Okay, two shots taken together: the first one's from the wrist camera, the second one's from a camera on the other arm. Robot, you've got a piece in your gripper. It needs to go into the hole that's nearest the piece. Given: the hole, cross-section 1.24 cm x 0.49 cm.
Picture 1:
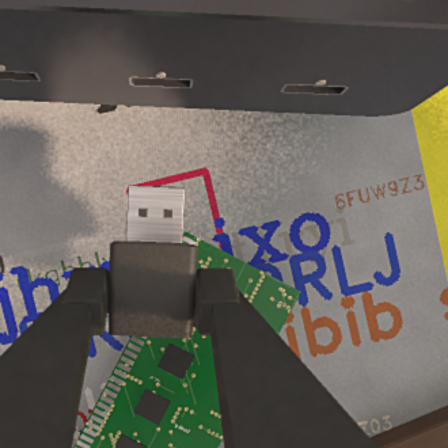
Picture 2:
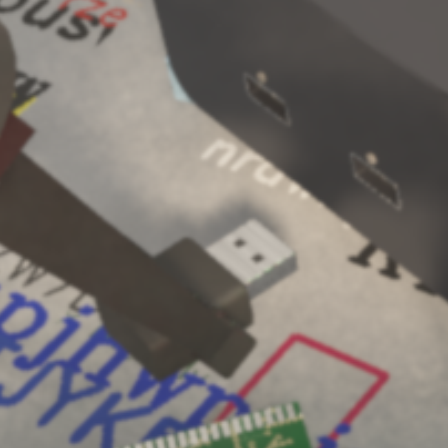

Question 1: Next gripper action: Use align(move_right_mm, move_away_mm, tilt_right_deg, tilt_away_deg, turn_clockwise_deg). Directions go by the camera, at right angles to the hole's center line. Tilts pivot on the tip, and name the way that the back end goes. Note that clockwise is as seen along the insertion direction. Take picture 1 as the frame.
align(0.0, 0.0, 0, 0, 0)
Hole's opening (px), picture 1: (161, 82)
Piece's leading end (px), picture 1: (156, 187)
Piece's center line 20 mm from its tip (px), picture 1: (152, 280)
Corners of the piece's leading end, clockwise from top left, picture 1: (128, 184), (184, 187), (184, 190), (129, 187)
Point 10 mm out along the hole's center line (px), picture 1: (159, 130)
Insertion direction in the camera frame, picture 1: [0.04, -1.00, -0.06]
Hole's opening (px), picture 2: (375, 180)
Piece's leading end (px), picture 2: (277, 243)
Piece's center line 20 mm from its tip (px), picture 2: (183, 302)
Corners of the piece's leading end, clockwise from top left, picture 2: (254, 217), (296, 251), (300, 269), (258, 236)
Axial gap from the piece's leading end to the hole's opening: 22.1 mm
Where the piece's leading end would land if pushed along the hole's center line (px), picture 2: (375, 180)
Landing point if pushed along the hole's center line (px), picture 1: (161, 82)
